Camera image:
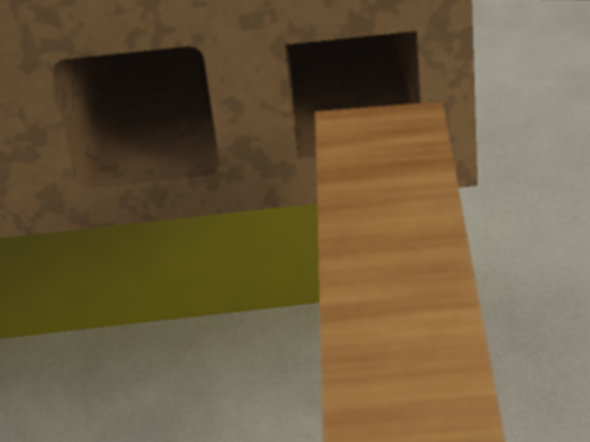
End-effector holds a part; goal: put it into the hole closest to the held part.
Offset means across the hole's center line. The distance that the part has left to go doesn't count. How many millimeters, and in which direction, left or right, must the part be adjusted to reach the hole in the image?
2 mm, left

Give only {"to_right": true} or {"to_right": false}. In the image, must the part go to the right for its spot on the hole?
{"to_right": false}

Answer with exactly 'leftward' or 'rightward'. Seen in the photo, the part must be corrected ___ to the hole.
leftward

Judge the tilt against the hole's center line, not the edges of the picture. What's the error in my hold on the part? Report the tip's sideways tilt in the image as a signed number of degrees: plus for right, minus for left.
4°

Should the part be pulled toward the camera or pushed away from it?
pulled

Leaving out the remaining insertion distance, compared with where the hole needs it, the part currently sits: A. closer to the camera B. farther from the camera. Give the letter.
B

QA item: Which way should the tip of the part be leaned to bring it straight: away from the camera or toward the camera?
The tip should be leaned 6° away from the camera.
